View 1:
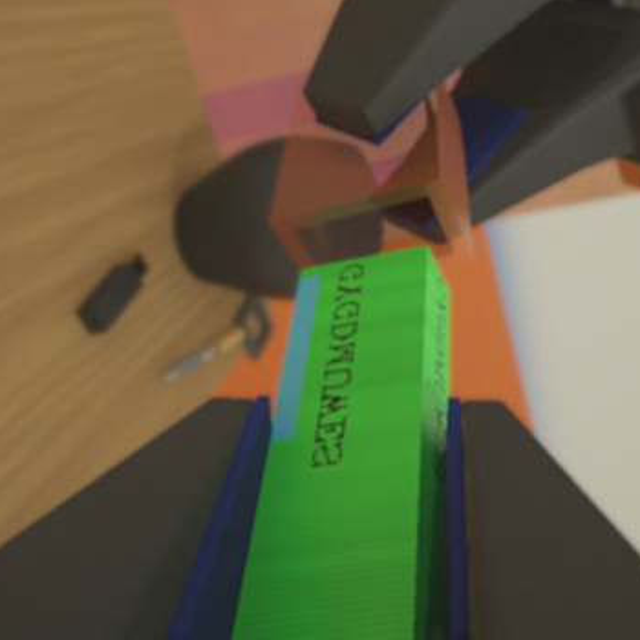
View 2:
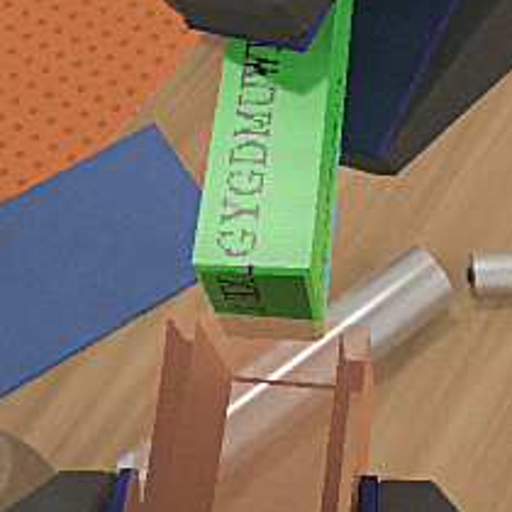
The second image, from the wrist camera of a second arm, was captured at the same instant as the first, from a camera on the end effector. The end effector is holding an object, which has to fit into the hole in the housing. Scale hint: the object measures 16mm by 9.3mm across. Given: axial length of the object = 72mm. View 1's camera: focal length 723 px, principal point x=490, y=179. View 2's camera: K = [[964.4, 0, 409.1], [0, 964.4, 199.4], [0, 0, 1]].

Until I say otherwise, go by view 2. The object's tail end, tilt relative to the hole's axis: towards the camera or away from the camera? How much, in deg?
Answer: Away, 4.0 degrees
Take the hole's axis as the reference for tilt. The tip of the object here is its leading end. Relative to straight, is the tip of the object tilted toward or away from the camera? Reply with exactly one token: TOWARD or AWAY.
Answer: TOWARD
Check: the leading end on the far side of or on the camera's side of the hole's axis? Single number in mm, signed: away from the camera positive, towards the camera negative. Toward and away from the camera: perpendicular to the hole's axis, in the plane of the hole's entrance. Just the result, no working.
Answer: 0.8
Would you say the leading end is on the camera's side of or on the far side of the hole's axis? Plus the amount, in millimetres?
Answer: Far side, 0.8 mm
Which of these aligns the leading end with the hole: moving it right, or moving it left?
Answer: Right
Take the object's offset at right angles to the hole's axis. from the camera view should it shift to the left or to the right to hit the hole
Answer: to the right
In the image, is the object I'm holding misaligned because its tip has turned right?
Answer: Yes
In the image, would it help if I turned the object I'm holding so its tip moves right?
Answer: No
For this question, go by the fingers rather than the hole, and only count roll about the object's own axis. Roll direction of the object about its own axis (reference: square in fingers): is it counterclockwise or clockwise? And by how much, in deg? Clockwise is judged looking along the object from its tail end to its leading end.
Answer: Counterclockwise, 18.7 degrees
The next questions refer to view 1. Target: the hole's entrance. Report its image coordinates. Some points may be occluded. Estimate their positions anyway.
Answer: x=375, y=242
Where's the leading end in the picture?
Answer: x=377, y=278
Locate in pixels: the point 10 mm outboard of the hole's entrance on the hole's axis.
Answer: x=372, y=303
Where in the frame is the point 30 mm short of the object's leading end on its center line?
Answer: x=352, y=527
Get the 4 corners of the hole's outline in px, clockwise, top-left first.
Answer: x=292, y=230, x=428, y=195, x=453, y=254, x=327, y=285
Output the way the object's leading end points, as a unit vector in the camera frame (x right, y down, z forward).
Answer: [-0.03, -0.69, 0.72]
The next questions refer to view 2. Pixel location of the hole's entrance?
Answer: x=281, y=356
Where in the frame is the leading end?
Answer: x=262, y=309
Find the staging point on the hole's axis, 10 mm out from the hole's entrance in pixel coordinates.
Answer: x=297, y=244
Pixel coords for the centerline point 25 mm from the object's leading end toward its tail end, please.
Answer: x=291, y=68
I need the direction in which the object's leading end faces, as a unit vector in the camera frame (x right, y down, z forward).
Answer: [-0.04, 0.88, -0.47]
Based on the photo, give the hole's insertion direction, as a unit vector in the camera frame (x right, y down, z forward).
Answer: [-0.08, 0.91, -0.41]
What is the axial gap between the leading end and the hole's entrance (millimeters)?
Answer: 4.0 mm
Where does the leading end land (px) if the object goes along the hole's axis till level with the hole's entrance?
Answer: x=255, y=355
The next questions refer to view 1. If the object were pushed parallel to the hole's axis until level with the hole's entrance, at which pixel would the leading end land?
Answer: x=378, y=254
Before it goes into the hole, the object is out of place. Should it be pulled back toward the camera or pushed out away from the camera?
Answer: Pulled back
